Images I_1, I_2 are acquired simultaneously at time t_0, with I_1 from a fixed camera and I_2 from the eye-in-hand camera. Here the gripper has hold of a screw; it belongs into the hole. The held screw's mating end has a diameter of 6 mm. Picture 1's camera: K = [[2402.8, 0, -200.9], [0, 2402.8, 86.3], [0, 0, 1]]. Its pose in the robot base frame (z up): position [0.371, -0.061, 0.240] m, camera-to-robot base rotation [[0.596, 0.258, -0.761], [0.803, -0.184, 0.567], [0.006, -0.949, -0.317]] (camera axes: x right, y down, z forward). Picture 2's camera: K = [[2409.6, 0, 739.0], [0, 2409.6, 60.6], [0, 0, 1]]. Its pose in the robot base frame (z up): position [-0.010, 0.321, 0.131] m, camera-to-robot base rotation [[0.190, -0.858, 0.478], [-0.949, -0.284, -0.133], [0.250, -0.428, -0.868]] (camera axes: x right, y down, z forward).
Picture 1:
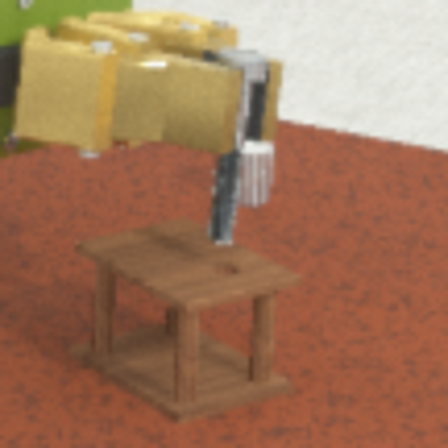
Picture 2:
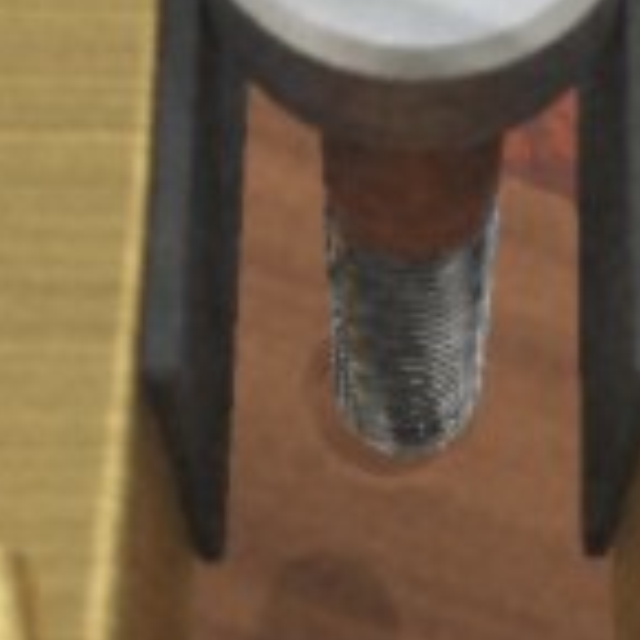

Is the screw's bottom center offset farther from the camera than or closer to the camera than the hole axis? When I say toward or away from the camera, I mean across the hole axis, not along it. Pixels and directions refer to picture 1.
Farther
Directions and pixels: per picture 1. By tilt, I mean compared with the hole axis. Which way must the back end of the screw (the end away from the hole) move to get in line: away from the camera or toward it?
Toward it
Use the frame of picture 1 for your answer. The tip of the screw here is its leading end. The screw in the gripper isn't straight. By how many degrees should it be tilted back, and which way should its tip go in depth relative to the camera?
6°, tip away from the camera
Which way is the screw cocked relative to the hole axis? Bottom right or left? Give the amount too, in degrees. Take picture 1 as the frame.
Left, 3 deg
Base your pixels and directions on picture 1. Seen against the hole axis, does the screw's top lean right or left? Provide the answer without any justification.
Right
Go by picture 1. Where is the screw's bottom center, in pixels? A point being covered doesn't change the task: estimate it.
[219, 239]
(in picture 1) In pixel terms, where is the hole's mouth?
[223, 267]
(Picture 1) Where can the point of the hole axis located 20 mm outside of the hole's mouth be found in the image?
[229, 184]
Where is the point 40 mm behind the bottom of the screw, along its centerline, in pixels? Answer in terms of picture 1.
[240, 67]
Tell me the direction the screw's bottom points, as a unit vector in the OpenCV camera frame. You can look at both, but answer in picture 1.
[-0.08, 0.97, 0.22]
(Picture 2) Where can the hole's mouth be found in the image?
[388, 400]
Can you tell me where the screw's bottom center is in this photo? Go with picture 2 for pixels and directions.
[408, 388]
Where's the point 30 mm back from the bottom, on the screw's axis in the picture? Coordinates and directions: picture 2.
[413, 84]
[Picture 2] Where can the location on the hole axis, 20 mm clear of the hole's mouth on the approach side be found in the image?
[455, 234]
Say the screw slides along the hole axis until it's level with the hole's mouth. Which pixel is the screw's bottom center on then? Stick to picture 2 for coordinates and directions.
[389, 433]
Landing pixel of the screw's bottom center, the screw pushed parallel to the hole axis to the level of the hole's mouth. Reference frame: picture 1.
[217, 265]
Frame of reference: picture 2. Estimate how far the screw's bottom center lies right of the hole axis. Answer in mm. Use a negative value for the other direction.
0.6
